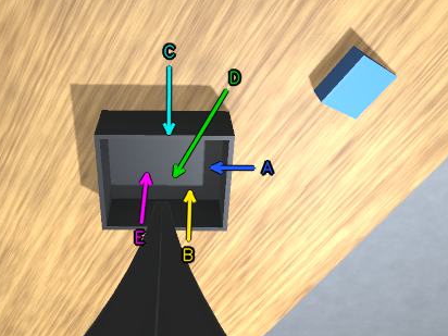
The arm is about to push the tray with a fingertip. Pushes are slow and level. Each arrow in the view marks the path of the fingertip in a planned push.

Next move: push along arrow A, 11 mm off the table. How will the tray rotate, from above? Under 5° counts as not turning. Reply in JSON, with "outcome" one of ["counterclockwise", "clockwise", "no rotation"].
{"outcome": "no rotation"}
